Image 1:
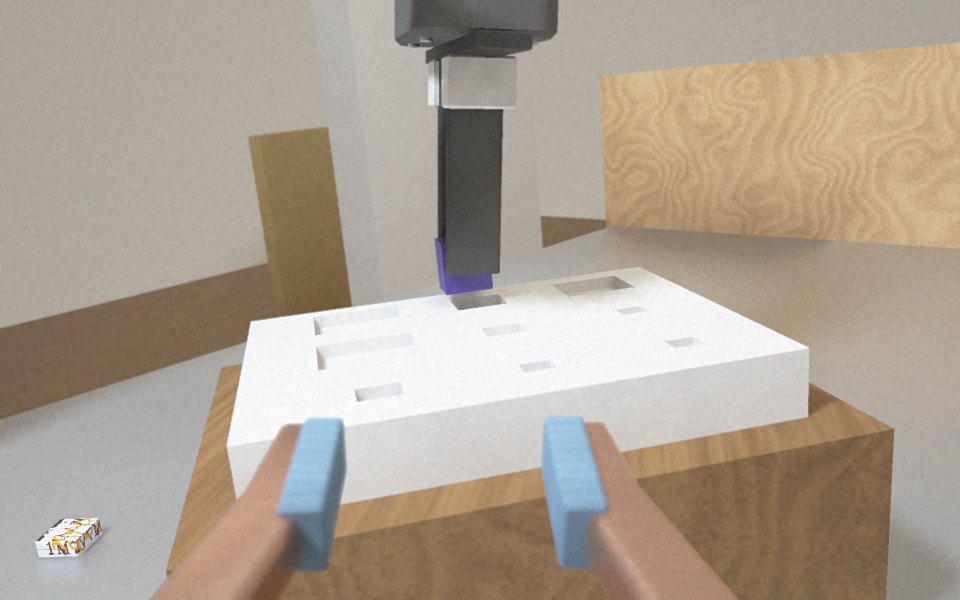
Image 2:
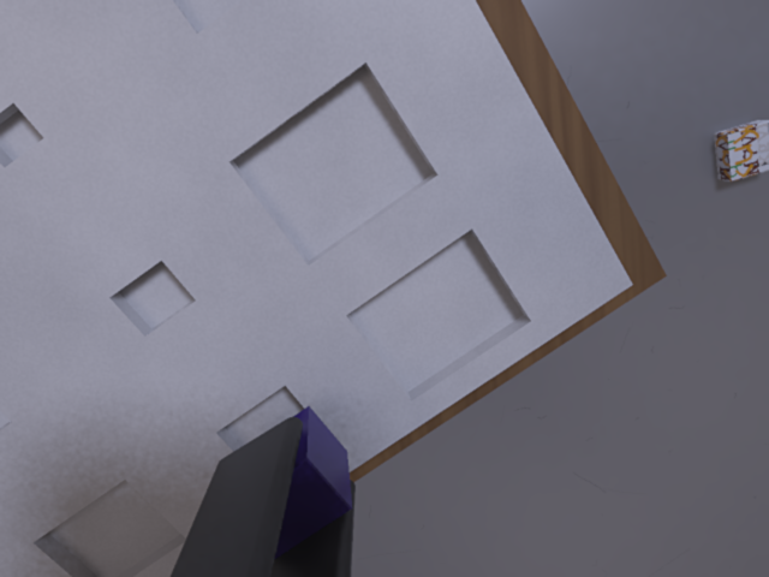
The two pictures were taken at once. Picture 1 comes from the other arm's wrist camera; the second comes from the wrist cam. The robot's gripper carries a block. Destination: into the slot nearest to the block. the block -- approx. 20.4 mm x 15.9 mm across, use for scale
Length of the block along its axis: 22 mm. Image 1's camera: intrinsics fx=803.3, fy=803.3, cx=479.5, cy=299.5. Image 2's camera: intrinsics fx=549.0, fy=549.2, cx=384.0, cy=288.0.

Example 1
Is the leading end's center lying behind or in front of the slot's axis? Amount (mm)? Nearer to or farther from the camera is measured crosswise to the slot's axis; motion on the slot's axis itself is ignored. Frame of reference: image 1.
4 mm behind
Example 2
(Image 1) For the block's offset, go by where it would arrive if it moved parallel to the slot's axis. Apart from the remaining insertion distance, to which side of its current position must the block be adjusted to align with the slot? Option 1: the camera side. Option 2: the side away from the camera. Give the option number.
1
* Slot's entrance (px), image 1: (478, 302)
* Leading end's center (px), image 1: (466, 288)
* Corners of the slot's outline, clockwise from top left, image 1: (450, 301), (498, 294), (507, 303), (457, 310)
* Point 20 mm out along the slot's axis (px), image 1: (474, 256)
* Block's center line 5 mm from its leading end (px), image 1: (465, 277)
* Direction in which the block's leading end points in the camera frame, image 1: [0.09, 0.96, 0.25]
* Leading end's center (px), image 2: (294, 450)
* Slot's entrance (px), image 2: (271, 433)
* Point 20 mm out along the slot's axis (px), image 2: (262, 481)
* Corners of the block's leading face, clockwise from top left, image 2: (240, 451), (309, 404), (347, 450), (281, 494)
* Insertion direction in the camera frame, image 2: [-0.10, -0.28, 0.96]
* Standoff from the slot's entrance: 6 mm
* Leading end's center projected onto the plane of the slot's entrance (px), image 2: (295, 438)
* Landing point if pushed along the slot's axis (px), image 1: (467, 300)
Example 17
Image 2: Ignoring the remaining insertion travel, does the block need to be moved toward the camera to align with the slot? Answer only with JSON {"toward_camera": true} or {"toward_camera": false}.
{"toward_camera": true}
